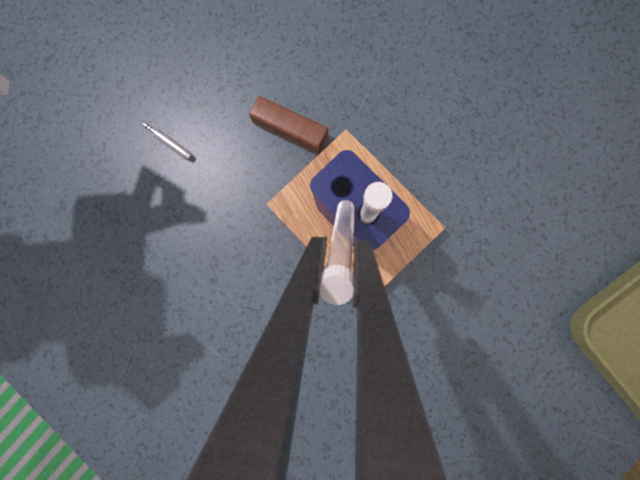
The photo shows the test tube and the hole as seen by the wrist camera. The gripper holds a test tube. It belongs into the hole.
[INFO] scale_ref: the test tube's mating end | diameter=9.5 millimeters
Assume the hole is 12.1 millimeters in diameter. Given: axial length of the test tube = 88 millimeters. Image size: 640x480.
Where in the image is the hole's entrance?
(342, 186)
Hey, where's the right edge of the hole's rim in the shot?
(352, 186)
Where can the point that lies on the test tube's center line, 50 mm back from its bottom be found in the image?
(341, 243)
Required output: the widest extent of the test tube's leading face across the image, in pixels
15 px
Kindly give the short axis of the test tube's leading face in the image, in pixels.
14 px
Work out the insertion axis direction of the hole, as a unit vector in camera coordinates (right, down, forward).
[0.05, 0.09, 0.99]
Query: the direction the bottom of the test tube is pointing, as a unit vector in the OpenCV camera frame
[0.11, -0.40, 0.91]
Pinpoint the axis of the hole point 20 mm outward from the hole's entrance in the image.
(342, 177)
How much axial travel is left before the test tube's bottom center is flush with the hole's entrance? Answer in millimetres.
Unclear from nearly end-on: probably 0 to 19 mm. A side view would help.
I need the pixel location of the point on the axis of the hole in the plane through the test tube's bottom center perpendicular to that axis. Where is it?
(342, 185)
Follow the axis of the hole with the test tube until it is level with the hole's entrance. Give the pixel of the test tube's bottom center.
(345, 208)
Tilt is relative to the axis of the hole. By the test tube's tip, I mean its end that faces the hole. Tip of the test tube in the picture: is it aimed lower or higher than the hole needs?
higher
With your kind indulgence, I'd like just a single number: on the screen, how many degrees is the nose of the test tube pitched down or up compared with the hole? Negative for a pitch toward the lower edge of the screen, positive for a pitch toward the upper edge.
+28.4°
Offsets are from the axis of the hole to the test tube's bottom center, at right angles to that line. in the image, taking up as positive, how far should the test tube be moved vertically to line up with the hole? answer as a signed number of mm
+12.8 mm
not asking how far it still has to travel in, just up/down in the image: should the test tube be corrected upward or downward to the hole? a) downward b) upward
b
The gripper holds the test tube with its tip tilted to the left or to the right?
The tip is tilted to the right.
